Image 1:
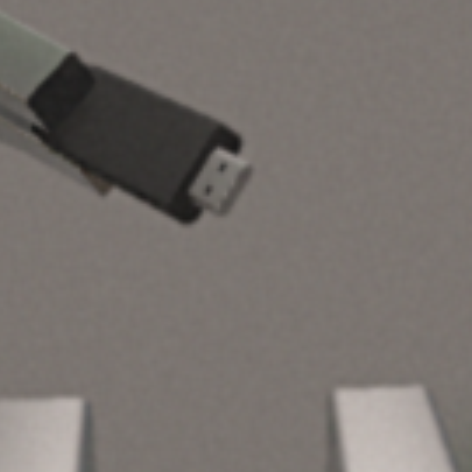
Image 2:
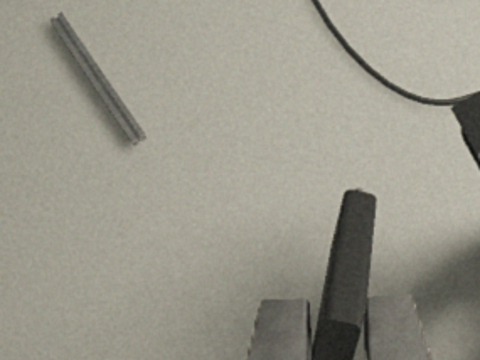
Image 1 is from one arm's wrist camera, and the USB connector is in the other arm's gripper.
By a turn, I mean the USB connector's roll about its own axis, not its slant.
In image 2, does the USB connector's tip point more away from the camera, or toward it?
Away

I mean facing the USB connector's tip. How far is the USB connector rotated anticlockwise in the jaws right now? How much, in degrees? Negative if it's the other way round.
13

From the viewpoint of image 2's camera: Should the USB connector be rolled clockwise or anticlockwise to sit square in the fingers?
Anticlockwise

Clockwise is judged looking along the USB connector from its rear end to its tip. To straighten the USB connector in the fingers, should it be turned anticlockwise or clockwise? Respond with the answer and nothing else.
Anticlockwise

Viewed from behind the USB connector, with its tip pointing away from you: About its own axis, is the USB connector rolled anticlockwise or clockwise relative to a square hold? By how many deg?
13° clockwise
